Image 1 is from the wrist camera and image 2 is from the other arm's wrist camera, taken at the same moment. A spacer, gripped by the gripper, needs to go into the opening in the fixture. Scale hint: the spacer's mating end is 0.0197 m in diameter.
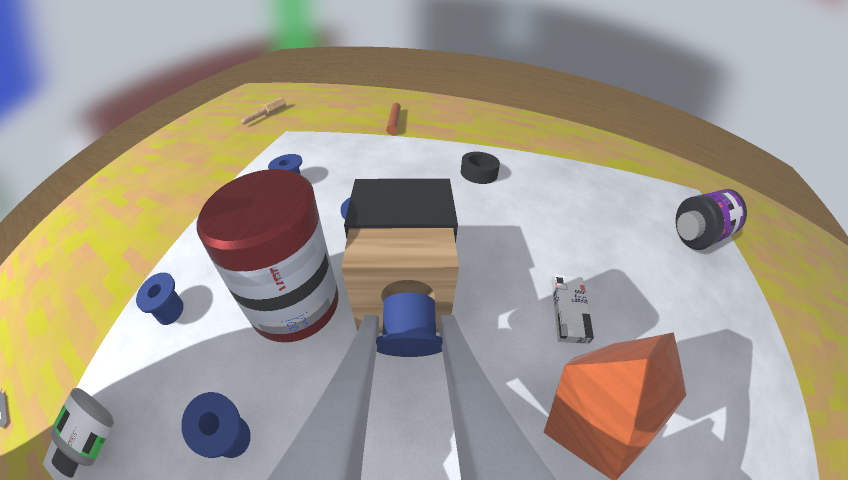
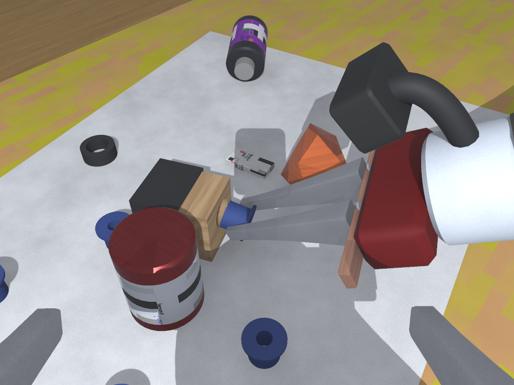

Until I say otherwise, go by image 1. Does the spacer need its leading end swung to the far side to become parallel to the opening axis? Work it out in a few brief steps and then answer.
If it were straight, the spacer would be seen about 54° from end-on
It's seen about 67° from end-on
Its rear end leans 67 - 54 = 13° to the far side, so its leading end points to the near side
So: yes
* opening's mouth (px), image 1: (407, 296)
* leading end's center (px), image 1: (409, 303)
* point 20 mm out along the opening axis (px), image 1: (408, 342)
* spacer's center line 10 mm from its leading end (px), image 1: (409, 328)
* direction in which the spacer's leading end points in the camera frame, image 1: [-0.02, -0.82, 0.57]
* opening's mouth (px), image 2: (221, 212)
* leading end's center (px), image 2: (225, 213)
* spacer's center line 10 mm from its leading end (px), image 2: (238, 219)
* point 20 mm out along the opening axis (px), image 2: (249, 219)
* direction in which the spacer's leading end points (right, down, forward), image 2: [-0.92, -0.38, 0.07]
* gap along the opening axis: 2.3 mm
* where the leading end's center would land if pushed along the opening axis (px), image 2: (222, 212)
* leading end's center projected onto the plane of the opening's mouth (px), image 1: (409, 298)
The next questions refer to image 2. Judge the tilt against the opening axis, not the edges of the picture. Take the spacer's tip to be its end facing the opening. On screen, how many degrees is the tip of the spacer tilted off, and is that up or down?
8°, up
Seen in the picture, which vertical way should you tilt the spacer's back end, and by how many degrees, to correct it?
Up, 8°
